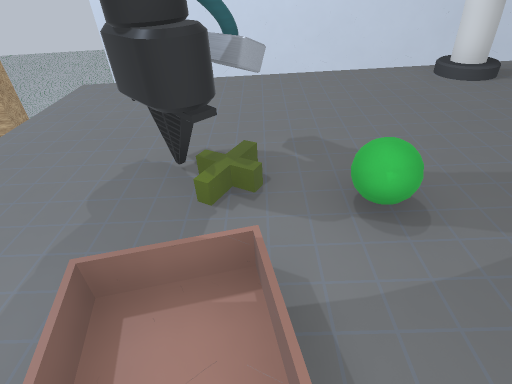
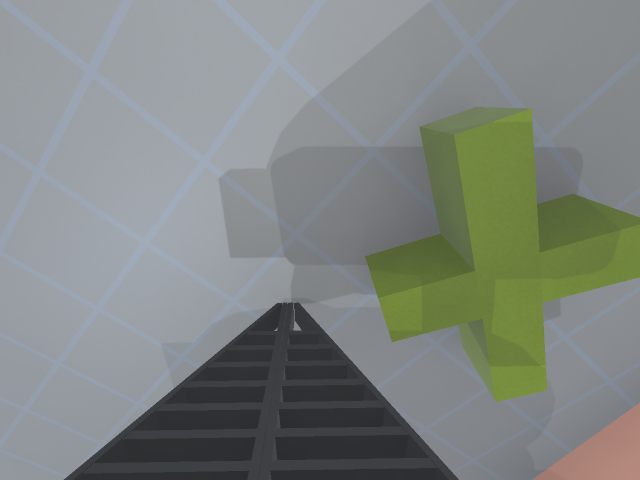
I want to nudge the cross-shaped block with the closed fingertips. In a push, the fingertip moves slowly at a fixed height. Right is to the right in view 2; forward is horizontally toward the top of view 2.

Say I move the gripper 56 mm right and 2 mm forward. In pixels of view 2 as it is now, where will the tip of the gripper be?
(470, 305)

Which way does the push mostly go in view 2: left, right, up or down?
right

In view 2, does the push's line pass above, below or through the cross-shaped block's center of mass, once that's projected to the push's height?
Below it

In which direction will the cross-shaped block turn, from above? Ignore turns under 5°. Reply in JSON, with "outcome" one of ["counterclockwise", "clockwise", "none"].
{"outcome": "counterclockwise"}
